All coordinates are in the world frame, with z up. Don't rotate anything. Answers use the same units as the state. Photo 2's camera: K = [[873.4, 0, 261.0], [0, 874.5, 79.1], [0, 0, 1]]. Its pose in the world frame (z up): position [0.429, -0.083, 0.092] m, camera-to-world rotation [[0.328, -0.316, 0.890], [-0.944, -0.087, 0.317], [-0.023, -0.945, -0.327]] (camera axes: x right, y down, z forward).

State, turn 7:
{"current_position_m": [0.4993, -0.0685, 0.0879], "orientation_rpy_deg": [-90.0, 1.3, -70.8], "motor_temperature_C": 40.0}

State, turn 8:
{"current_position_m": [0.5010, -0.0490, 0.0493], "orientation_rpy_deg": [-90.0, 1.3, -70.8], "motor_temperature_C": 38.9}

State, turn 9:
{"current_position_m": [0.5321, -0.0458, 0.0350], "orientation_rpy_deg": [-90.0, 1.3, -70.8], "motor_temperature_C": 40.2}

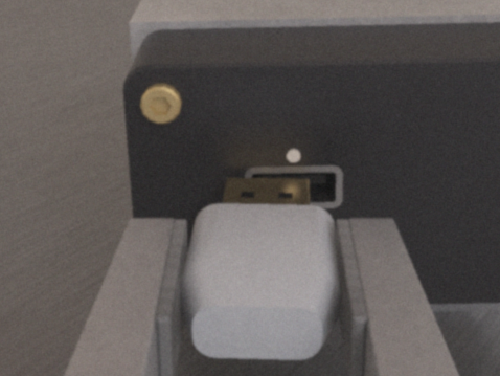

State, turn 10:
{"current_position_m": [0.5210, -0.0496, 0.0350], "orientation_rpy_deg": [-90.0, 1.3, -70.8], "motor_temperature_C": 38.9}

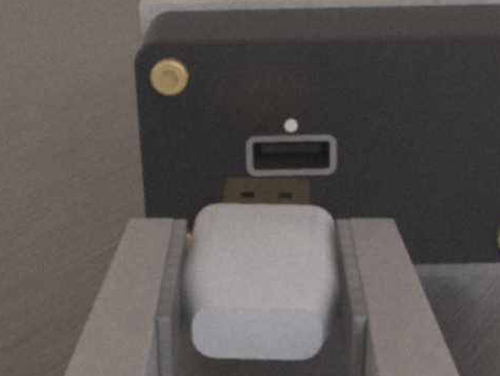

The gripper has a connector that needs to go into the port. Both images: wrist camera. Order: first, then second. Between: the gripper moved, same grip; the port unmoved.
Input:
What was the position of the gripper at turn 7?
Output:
[0.4993, -0.0685, 0.0879]
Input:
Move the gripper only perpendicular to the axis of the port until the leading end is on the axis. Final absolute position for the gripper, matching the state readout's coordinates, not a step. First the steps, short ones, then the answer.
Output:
Now at [0.5210, -0.0496, 0.0350]
Move by [0.0013, -0.0037, -0.0003]
x: 0.5210 + 0.0013 = 0.5223
y: -0.0496 - 0.0037 = -0.0533
z: 0.0350 - 0.0003 = 0.0347
Final answer: [0.5223, -0.0533, 0.0347]
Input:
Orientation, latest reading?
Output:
[-90.0, 1.3, -70.8]
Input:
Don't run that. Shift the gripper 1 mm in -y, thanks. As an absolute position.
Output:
[0.5210, -0.0506, 0.0350]
